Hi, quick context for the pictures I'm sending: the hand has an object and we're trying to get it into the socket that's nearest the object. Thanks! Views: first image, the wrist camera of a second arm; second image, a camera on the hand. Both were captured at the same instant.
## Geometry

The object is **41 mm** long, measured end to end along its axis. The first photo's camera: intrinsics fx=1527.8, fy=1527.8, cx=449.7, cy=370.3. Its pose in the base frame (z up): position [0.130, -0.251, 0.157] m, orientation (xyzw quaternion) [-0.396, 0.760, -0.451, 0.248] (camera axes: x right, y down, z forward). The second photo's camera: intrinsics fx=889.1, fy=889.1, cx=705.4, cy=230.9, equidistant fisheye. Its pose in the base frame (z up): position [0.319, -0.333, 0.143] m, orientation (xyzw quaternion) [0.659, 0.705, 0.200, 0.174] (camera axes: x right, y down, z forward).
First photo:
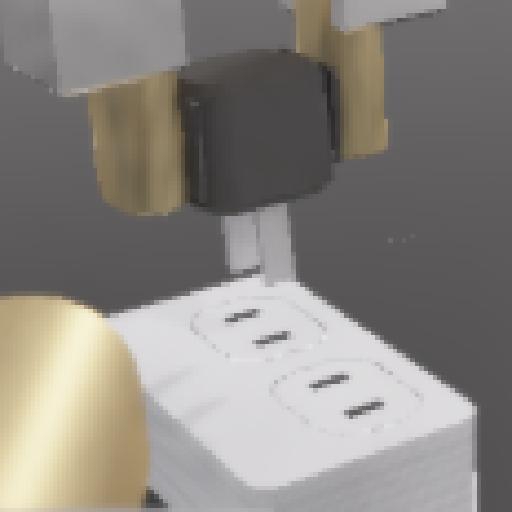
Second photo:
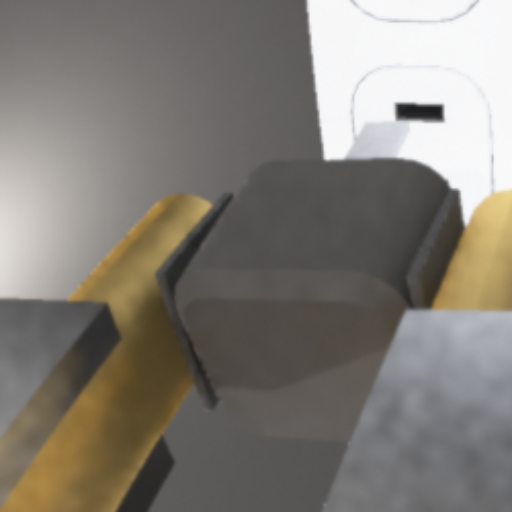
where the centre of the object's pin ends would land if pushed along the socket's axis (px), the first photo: (267, 334)

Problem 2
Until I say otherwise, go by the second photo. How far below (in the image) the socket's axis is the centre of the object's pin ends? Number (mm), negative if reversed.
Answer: -4

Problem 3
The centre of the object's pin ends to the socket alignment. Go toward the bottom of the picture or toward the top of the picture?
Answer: down
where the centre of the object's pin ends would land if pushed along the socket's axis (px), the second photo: (420, 127)
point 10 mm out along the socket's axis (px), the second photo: (404, 181)
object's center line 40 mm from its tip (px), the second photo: (302, 370)
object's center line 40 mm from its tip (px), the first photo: (233, 69)
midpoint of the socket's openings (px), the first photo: (257, 327)

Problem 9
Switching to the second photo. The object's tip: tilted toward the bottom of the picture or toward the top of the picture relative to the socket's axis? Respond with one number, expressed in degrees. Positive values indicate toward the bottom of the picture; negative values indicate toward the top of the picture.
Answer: -6

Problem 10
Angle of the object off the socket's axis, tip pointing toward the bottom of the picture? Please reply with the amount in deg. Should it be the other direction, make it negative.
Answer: -6

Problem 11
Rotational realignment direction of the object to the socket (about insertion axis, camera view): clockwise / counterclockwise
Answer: clockwise

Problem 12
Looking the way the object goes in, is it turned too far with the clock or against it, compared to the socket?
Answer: Against it
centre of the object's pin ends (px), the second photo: (396, 164)
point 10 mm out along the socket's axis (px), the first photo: (253, 281)
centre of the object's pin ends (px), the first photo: (262, 275)
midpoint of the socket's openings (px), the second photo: (422, 150)
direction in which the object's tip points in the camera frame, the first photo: [0.08, 0.91, 0.40]
